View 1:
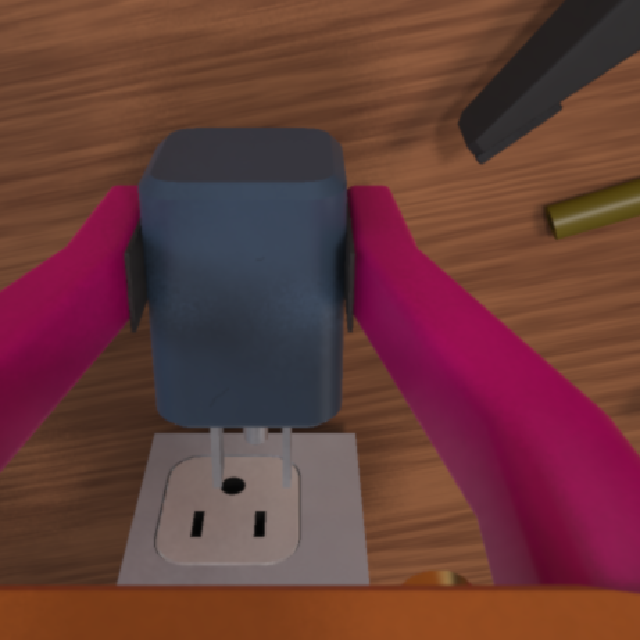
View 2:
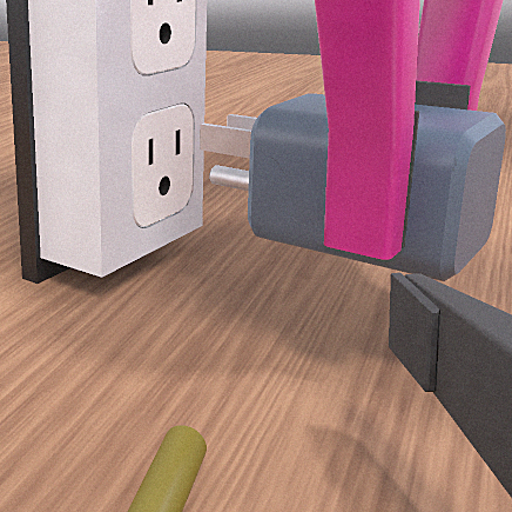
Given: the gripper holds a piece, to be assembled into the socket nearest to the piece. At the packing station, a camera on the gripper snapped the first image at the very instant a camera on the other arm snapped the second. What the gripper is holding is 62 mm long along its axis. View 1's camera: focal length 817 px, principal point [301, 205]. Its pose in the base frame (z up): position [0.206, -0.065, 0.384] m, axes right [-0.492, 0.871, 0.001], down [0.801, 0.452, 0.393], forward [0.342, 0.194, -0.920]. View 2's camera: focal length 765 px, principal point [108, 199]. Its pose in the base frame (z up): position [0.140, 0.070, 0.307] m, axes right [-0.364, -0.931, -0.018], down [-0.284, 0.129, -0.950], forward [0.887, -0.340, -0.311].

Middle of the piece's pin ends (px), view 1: [254, 458]
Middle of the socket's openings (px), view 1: [230, 505]
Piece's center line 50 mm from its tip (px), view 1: [247, 221]
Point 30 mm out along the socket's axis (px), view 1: [225, 386]
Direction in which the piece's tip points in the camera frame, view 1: [0.00, 0.92, 0.39]
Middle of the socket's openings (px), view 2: [164, 165]
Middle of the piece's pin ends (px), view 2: [214, 151]
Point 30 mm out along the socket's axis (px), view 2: [263, 184]
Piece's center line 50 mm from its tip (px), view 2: [418, 186]
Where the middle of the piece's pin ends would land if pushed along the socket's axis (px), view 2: [151, 141]
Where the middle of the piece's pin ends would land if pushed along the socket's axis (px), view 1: [256, 534]
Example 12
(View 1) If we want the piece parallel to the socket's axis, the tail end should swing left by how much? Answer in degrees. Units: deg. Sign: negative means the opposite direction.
0
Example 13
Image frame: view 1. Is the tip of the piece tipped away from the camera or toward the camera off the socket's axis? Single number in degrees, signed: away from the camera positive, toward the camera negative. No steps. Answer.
0
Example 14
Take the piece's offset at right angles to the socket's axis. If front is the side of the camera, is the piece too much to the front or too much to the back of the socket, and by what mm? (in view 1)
Too much to the front, 8.4 mm.
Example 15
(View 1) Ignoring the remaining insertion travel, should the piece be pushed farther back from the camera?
Yes.
